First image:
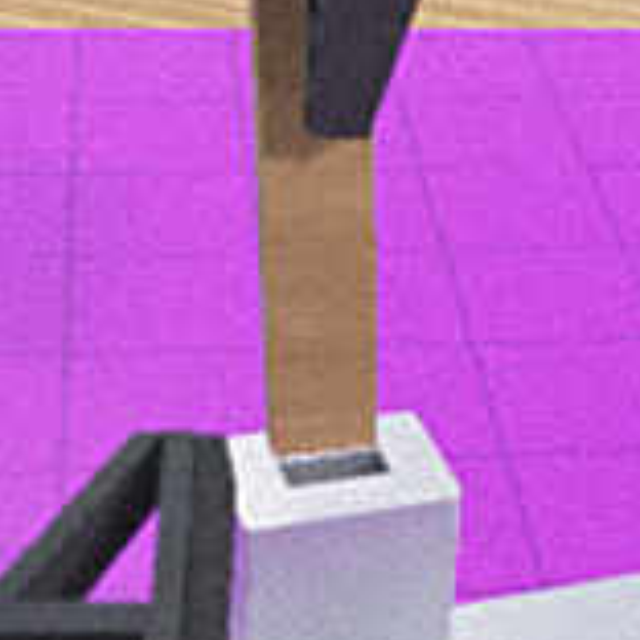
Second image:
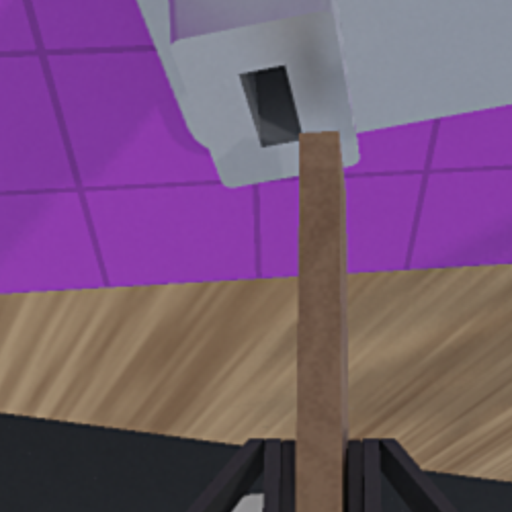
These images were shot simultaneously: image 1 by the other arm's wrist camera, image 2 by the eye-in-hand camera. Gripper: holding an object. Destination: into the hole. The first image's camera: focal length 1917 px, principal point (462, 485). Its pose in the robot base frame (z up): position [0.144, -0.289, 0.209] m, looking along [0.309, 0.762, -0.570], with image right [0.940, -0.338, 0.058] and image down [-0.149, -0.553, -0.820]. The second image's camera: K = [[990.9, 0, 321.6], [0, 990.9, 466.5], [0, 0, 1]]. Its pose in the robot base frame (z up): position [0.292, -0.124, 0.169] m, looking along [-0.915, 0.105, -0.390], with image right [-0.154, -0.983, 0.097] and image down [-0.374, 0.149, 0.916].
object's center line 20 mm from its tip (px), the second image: (323, 309)
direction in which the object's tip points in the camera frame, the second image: [0.00, -0.93, 0.37]
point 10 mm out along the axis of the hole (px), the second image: (279, 174)
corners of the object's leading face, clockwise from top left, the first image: (265, 440), (368, 428), (378, 446), (274, 459)
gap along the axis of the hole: 7 mm

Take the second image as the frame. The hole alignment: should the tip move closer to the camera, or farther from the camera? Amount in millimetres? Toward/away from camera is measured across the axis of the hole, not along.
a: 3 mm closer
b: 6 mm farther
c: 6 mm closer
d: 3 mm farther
a

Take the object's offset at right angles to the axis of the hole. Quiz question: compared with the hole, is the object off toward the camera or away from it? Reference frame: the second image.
Away from it

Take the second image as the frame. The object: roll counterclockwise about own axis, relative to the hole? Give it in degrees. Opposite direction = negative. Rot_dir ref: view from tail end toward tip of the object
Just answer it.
-4

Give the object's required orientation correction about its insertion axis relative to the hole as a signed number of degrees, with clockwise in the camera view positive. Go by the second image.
-4°
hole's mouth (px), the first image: (334, 468)
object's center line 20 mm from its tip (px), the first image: (317, 279)
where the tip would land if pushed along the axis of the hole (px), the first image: (320, 496)
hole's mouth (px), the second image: (272, 108)

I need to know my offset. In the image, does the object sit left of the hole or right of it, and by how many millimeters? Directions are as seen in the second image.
Right of it, 5 mm

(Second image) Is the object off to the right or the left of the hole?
It's off to the right.
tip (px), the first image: (321, 443)
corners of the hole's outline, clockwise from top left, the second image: (238, 73), (285, 64), (304, 139), (261, 147)
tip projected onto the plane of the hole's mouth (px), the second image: (318, 118)
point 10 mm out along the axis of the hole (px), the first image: (335, 395)
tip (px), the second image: (323, 165)

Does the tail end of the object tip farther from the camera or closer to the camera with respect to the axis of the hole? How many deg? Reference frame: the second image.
1° farther

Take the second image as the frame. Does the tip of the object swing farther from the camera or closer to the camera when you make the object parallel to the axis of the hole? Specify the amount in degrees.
1° farther

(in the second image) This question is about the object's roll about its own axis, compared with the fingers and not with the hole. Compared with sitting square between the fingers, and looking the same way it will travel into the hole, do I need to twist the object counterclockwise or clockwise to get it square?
clockwise

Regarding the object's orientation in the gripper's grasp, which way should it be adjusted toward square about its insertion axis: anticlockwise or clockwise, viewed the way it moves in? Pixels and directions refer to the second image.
Clockwise

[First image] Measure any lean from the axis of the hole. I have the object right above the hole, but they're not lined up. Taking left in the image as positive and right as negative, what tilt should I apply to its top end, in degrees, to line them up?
-2°

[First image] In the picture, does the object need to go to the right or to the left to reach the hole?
It needs to go to the right.

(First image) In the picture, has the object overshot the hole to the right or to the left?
It has overshot to the left.
